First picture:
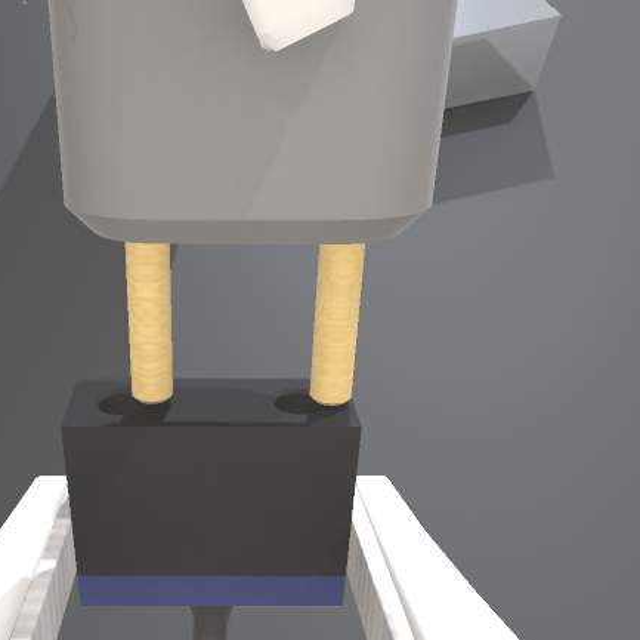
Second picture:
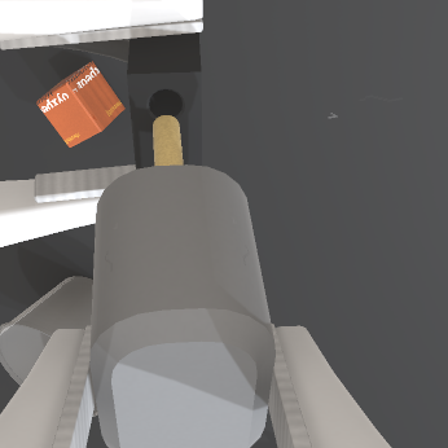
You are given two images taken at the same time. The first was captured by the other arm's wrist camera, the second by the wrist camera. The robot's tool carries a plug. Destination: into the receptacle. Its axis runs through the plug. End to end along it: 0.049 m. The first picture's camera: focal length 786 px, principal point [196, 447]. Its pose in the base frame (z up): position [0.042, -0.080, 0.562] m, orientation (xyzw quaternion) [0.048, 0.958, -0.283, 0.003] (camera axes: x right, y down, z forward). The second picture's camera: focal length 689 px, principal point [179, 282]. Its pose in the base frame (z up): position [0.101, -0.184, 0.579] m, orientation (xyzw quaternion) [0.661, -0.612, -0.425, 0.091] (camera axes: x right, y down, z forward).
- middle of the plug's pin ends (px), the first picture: [240, 398]
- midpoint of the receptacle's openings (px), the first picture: [210, 401]
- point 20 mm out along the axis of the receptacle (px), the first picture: [210, 212]
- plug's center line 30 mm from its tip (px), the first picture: [247, 90]
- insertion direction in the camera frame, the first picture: [0.01, 0.87, 0.50]
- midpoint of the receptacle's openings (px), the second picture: [168, 154]
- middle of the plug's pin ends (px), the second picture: [167, 171]
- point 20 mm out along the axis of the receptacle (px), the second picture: [167, 233]
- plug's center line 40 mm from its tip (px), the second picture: [180, 355]
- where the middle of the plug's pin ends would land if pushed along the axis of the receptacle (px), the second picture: [167, 170]
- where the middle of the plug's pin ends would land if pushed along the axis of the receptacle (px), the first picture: [240, 402]
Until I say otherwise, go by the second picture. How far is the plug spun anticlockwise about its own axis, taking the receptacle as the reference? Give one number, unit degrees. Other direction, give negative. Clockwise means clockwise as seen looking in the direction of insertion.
-1.3
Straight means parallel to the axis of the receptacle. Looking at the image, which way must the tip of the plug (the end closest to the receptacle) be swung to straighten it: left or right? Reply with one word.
right
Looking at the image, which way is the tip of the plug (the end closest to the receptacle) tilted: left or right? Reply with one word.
left
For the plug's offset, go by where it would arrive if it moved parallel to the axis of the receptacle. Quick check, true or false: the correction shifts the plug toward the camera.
True
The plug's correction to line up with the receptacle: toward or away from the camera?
Toward
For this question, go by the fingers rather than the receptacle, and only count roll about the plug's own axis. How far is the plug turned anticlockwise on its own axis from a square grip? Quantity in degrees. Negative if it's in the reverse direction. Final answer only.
0.0
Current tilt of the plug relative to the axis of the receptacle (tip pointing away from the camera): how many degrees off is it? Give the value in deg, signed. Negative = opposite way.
-0.1
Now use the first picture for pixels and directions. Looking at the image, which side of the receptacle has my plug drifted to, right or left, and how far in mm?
Right, 3.2 mm
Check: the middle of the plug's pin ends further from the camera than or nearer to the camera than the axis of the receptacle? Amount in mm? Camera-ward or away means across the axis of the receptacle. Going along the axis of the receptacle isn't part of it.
nearer, 0.3 mm
